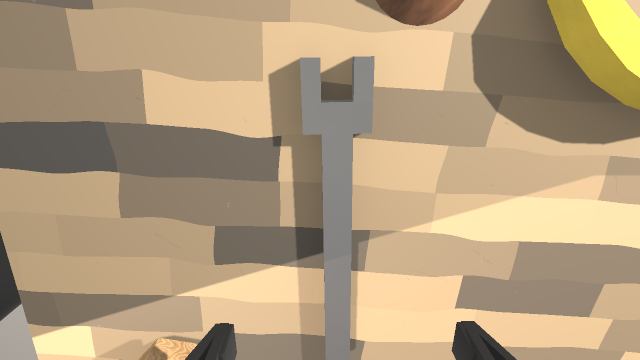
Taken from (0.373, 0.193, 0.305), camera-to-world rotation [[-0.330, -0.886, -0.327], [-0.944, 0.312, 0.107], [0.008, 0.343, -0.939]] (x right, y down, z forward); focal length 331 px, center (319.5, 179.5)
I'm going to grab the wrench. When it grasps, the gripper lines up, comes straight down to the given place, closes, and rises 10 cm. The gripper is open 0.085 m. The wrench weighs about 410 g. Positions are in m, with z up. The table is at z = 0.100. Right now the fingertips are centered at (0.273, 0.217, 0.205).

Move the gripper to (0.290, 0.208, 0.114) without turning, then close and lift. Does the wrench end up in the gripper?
No.
